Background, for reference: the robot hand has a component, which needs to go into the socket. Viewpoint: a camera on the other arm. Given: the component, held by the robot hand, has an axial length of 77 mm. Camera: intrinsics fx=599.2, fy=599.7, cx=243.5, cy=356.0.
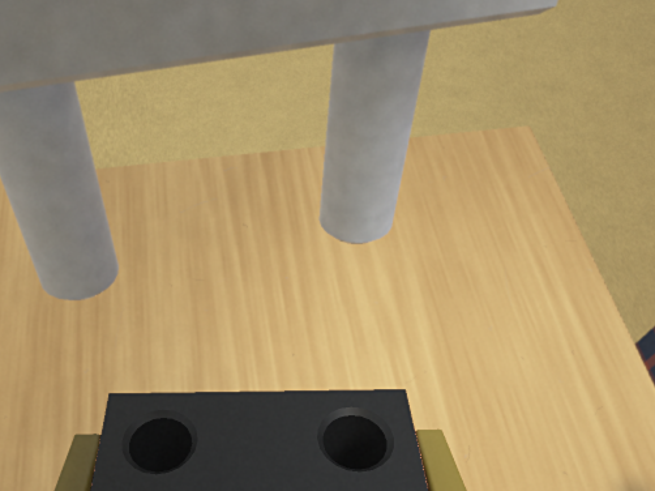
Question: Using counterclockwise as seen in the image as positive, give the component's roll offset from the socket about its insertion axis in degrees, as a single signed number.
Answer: 15

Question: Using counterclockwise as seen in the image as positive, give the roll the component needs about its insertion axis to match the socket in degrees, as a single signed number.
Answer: -15

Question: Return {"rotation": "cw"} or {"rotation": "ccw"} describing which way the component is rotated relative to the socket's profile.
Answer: {"rotation": "ccw"}

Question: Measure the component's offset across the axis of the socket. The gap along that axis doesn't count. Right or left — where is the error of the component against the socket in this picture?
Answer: Left

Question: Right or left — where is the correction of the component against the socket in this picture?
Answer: Right
